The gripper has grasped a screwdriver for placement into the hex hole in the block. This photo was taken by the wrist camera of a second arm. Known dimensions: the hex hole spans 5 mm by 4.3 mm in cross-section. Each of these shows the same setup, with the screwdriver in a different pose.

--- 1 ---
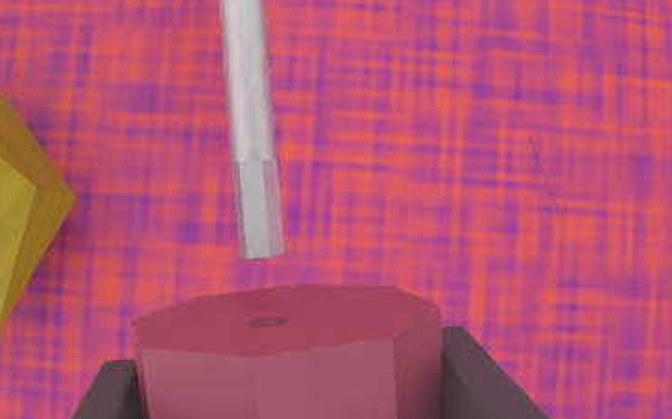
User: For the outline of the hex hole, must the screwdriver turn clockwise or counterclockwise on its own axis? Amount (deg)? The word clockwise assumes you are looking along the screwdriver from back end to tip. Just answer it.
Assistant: 0°
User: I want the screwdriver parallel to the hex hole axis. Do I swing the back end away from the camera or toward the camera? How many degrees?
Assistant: 0°
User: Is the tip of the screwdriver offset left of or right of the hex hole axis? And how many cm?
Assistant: 0.00 cm
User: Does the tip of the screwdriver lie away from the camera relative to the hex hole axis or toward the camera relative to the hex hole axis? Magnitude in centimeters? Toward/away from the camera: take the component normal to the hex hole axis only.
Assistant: 0.00 cm
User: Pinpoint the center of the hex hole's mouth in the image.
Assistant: [267, 322]
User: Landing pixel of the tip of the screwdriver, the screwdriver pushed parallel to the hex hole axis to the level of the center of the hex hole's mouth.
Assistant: [267, 322]
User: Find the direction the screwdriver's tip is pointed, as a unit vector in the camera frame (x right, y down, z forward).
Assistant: [0.08, 0.99, 0.10]

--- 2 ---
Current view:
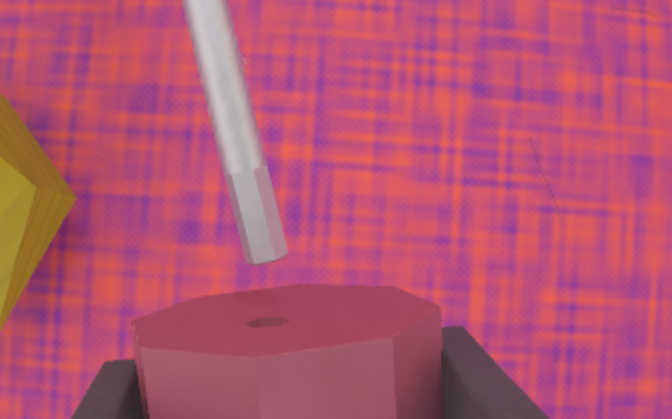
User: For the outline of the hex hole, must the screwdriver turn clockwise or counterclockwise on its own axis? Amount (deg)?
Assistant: 1° clockwise
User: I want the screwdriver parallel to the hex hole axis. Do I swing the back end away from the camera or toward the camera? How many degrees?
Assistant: 2° away
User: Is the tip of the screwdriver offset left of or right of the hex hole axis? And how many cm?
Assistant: 0.06 cm right
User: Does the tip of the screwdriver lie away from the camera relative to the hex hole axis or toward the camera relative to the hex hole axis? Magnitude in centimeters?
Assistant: 0.32 cm away
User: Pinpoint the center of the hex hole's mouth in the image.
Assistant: [267, 322]
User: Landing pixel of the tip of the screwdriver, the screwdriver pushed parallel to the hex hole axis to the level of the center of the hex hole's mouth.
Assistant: [272, 315]
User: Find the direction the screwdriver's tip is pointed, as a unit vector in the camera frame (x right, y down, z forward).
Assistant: [0.23, 0.96, 0.14]

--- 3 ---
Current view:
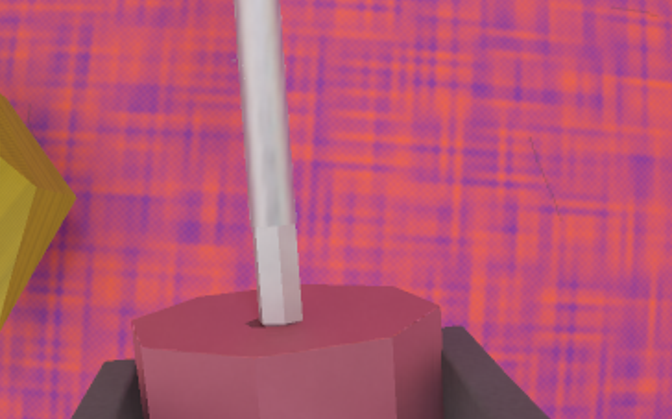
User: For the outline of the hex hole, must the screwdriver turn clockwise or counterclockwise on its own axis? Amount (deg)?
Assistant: 12° counterclockwise
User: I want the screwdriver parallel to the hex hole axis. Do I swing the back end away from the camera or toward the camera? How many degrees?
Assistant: 3° toward
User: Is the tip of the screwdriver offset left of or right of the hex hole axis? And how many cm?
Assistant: 0.14 cm right
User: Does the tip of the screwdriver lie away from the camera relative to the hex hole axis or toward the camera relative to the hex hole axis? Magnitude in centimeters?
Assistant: 0.20 cm toward
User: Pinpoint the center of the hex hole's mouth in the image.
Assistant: [267, 322]
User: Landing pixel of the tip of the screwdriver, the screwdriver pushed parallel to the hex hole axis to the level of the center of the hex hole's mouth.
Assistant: [281, 325]
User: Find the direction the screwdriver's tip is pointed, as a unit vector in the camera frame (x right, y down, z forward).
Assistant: [0.08, 1.00, 0.04]

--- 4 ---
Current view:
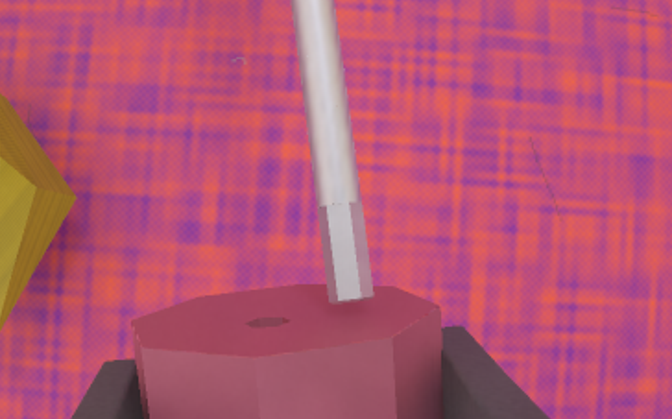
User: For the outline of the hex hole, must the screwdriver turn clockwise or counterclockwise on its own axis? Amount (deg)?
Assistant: 0°
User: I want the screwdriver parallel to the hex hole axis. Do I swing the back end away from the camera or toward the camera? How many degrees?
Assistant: 11° toward
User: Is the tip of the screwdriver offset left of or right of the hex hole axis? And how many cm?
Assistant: 0.88 cm right
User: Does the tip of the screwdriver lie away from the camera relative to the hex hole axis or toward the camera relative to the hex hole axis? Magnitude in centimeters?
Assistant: 0.06 cm toward
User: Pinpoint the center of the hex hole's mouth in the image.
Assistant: [267, 322]
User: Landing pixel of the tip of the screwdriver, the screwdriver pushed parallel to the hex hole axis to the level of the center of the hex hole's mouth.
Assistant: [352, 317]
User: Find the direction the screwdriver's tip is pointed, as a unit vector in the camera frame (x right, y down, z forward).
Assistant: [0.12, 0.99, -0.09]

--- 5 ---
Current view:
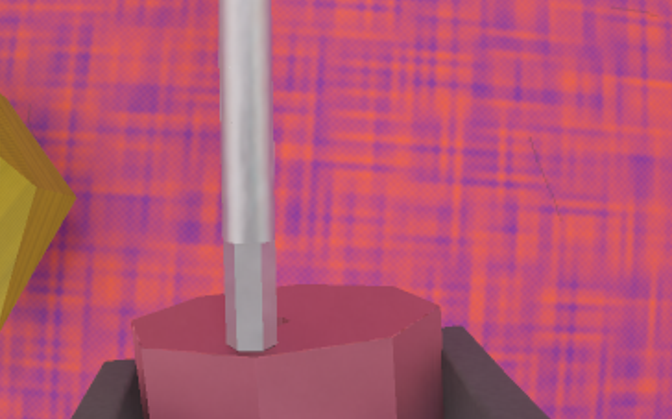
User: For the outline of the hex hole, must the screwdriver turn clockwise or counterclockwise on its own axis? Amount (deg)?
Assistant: 6° clockwise
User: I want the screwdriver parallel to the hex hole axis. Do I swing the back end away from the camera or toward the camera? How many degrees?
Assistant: 2° away
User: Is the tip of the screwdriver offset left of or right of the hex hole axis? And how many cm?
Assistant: 0.17 cm left
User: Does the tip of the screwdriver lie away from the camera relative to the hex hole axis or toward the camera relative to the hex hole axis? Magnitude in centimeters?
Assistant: 1.06 cm toward
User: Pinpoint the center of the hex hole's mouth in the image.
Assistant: [267, 322]
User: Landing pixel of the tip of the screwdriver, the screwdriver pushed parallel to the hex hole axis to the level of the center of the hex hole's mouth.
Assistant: [252, 349]
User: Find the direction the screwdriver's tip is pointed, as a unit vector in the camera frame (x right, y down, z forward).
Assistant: [0.01, 0.99, 0.14]

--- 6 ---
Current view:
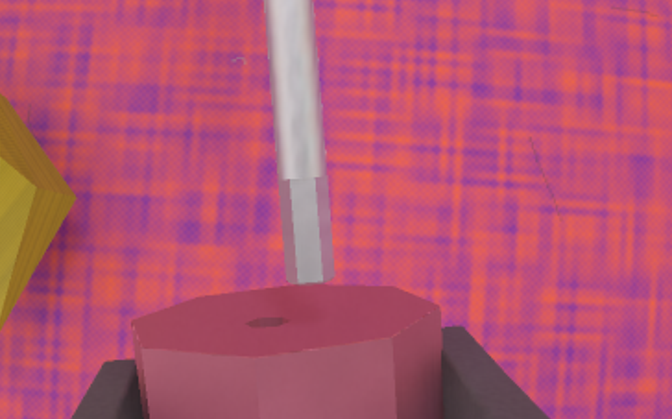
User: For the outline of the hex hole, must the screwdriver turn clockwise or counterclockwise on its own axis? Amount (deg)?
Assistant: 6° clockwise
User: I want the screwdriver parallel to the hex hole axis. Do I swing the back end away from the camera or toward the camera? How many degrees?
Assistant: 0°
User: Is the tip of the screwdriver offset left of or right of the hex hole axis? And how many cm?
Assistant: 0.46 cm right
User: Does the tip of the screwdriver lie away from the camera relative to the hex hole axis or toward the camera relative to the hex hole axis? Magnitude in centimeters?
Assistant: 0.64 cm toward
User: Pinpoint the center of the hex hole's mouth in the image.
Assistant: [267, 322]
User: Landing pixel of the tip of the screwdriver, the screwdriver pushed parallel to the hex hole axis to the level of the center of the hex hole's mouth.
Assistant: [314, 333]
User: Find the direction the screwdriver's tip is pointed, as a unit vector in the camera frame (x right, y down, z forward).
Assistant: [0.08, 0.99, 0.09]

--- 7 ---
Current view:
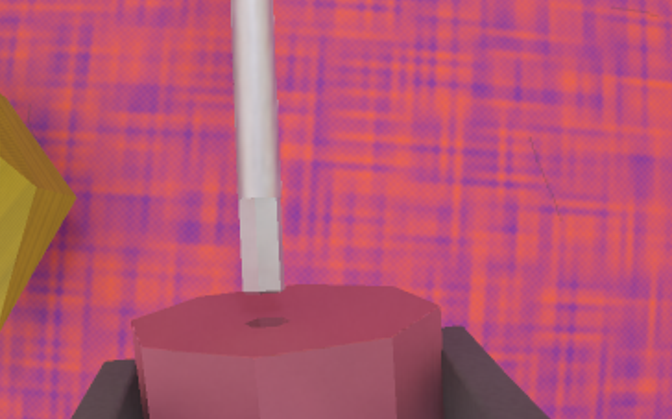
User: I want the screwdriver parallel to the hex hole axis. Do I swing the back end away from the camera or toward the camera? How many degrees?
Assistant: 8° toward
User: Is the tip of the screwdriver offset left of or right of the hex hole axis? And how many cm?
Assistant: 0.01 cm left
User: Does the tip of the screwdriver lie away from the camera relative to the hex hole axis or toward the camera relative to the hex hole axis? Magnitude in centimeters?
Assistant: 0.24 cm away
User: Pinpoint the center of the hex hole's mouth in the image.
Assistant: [267, 322]
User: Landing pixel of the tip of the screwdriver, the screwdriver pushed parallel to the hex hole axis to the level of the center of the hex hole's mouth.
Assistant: [266, 317]
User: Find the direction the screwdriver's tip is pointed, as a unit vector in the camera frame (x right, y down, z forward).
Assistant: [0.05, 1.00, -0.04]

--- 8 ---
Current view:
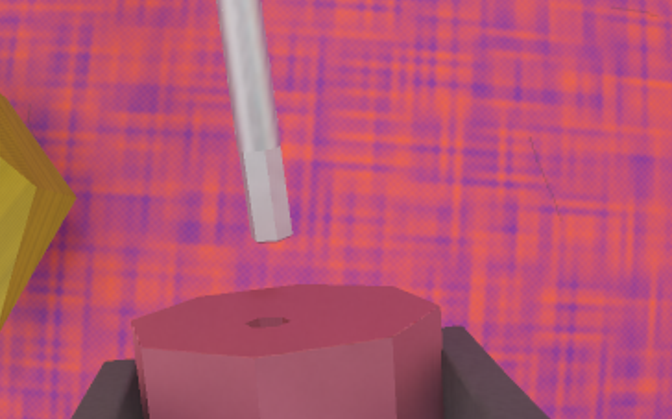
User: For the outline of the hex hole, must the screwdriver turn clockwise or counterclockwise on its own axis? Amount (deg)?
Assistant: 8° counterclockwise
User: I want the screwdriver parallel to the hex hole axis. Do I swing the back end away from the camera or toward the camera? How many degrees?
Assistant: 7° away
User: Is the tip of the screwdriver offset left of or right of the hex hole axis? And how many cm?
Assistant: 0.12 cm right
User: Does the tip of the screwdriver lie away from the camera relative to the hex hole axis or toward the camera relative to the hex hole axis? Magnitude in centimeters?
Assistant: 0.51 cm away
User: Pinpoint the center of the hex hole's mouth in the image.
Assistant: [267, 322]
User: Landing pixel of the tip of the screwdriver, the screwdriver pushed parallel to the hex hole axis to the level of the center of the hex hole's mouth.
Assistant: [278, 310]
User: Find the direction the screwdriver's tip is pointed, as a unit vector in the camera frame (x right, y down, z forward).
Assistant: [0.13, 0.97, 0.22]
